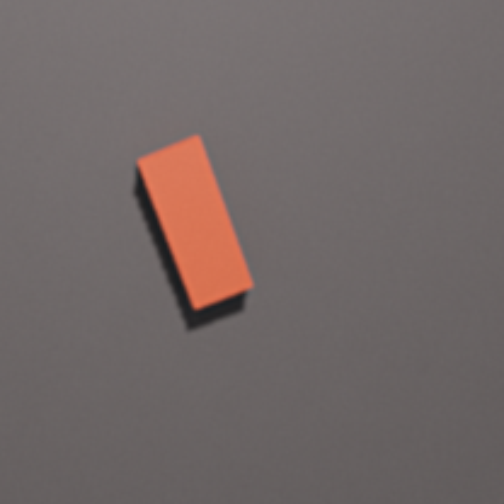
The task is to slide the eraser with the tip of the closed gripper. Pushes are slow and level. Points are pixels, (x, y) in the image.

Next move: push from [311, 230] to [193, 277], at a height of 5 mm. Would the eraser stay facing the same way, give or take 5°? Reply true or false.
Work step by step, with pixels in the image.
In the image, it goes mostly left.
The center of mass is at [195, 223].
The push's line passes below the center of mass.
Pushing left, below the center of mass, turns it clockwise.
Answer: false
